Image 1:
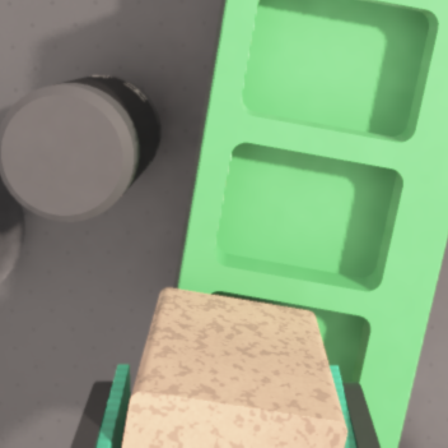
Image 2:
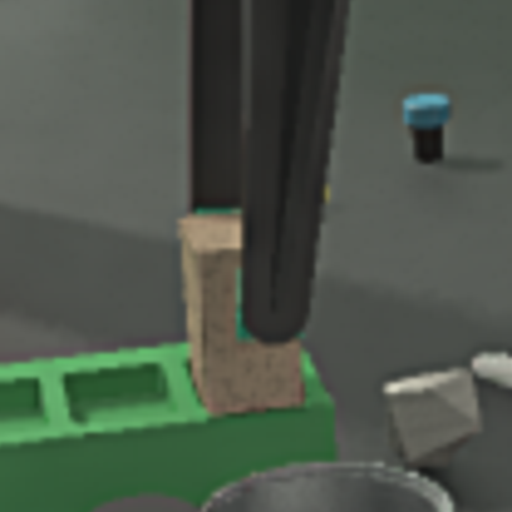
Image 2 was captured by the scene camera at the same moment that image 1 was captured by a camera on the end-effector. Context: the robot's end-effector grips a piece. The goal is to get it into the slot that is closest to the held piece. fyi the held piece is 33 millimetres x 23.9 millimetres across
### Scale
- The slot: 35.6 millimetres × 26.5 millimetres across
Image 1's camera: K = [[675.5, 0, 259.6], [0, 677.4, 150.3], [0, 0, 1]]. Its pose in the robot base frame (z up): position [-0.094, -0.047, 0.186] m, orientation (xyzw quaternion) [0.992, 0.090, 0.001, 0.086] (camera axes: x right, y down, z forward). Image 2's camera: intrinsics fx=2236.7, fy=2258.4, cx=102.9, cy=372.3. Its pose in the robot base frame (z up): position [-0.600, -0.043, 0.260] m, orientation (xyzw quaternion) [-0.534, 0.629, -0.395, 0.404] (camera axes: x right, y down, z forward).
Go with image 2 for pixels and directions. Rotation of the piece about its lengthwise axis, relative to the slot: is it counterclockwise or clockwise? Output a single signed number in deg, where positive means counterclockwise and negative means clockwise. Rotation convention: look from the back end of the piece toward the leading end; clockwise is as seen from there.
-1
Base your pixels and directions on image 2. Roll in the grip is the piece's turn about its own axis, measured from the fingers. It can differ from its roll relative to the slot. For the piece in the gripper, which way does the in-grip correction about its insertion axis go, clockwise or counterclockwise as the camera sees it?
counterclockwise
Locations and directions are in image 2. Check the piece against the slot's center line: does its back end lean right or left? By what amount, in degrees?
0°
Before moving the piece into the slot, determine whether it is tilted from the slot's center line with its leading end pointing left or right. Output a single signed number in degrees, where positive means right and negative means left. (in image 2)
0
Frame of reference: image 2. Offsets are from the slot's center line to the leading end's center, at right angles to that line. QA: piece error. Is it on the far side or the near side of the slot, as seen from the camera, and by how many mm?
Near side, 10.8 mm
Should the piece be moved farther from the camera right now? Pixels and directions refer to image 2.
Yes
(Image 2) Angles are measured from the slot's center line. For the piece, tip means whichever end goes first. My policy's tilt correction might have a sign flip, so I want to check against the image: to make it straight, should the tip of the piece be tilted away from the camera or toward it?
The tip should be tilted away from the camera.
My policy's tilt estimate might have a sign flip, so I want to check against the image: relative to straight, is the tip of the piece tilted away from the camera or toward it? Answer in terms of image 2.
The tip is tilted toward the camera.
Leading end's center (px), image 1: (229, 352)
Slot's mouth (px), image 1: (279, 361)
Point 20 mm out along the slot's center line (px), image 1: (280, 413)
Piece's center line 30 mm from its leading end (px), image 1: (228, 437)
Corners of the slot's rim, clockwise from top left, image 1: (207, 288), (374, 318), (348, 431), (186, 403)
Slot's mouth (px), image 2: (243, 377)
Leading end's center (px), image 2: (247, 388)
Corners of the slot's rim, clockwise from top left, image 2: (182, 359), (283, 347), (308, 397), (201, 410)
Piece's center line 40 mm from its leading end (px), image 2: (235, 230)
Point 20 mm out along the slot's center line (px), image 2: (238, 302)
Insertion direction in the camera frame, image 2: [0.09, 0.93, 0.36]
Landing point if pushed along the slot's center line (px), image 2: (247, 393)
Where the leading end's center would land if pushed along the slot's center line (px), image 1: (229, 349)
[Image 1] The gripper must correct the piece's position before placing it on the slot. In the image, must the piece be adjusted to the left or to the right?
To the right
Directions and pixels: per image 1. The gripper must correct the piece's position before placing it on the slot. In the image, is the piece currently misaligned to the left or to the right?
To the left
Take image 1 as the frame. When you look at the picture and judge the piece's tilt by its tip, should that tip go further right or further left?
The tip should go further right.
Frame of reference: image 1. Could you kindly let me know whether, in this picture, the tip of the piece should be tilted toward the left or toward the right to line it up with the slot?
The tip should be tilted toward the right.
